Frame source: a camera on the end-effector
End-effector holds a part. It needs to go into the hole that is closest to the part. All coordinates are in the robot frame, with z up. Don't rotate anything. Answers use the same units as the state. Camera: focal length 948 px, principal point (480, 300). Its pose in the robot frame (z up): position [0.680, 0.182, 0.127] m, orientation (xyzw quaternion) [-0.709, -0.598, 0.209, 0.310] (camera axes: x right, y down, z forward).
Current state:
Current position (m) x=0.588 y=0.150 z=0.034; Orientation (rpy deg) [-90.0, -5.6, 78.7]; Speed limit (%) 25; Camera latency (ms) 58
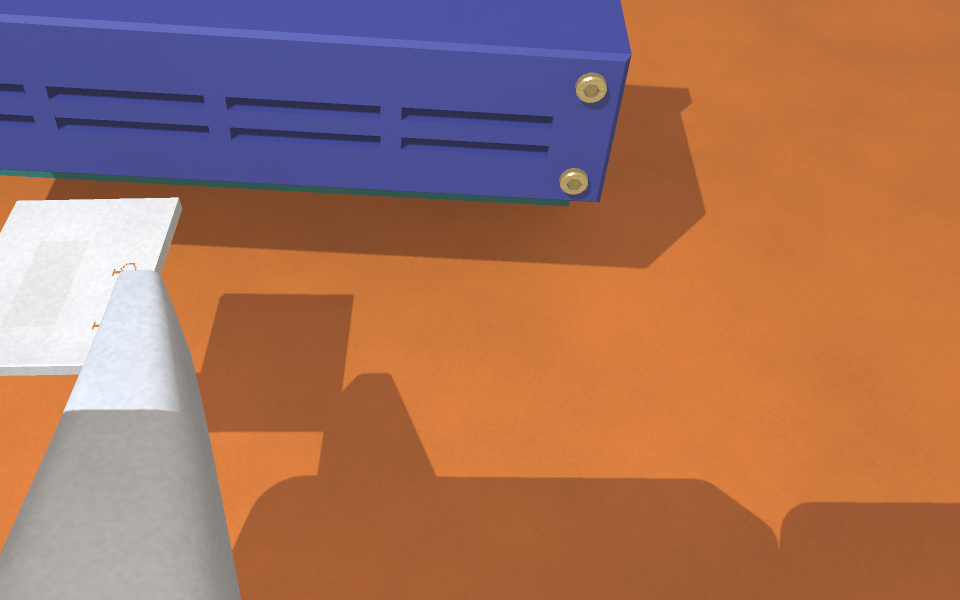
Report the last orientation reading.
[-90.0, -5.6, 78.7]
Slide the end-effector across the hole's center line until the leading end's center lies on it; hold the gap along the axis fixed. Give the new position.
x=0.588 y=0.150 z=0.034
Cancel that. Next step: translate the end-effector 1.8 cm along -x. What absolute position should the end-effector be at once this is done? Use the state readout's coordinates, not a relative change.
x=0.570 y=0.150 z=0.034
